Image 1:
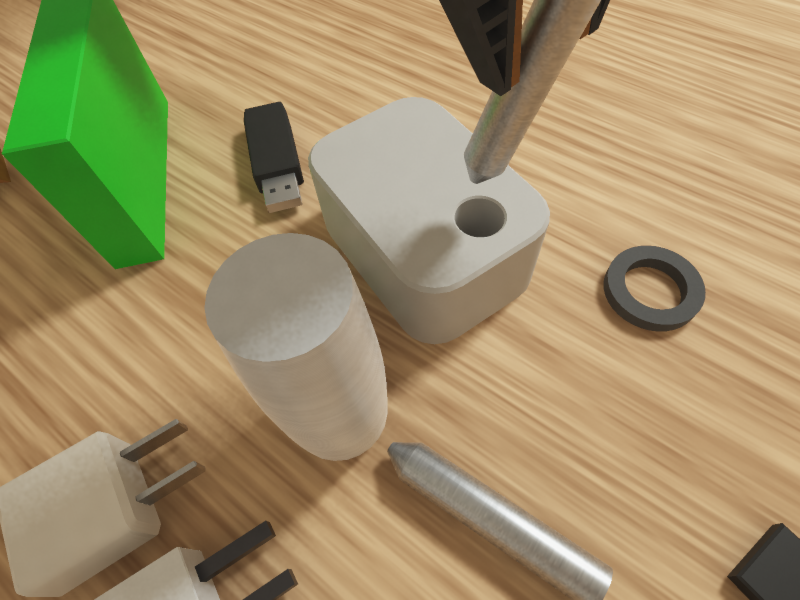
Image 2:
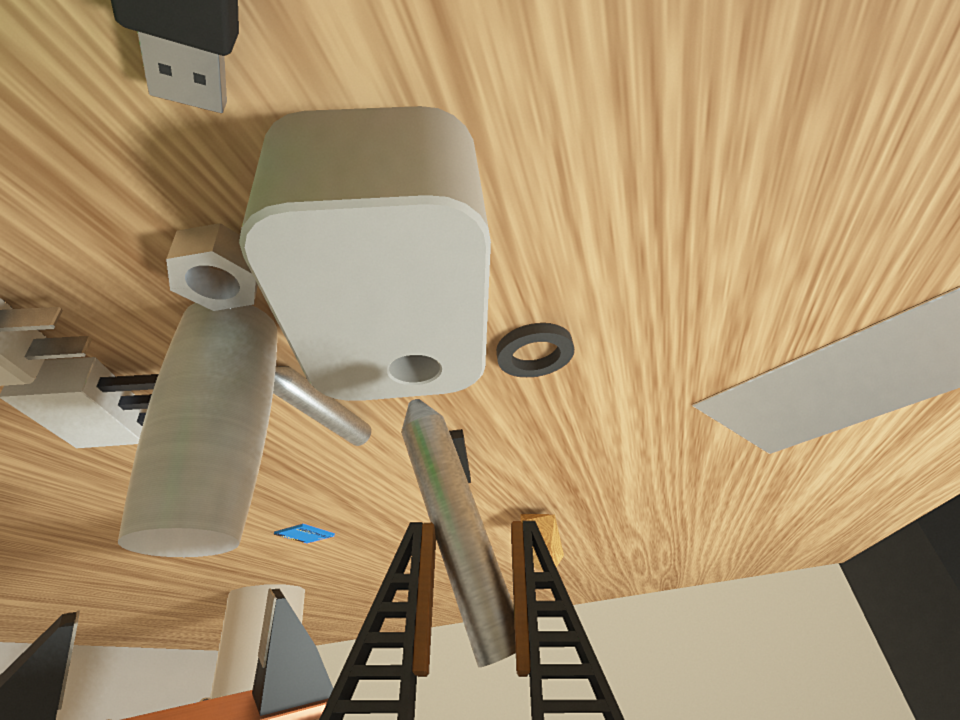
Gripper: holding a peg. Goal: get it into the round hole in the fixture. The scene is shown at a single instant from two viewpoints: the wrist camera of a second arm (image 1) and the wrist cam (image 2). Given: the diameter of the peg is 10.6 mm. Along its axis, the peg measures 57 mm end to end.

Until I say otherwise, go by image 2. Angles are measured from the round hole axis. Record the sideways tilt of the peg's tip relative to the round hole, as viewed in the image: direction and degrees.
Left, 16°
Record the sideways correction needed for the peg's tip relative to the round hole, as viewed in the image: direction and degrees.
Right, 16°
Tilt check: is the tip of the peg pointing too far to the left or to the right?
left
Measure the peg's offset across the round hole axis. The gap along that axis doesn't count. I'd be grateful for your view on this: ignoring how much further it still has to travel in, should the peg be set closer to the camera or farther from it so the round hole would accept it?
farther
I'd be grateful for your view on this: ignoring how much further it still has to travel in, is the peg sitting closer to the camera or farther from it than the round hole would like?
closer
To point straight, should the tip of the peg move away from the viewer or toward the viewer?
away
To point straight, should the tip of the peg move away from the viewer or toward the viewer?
away
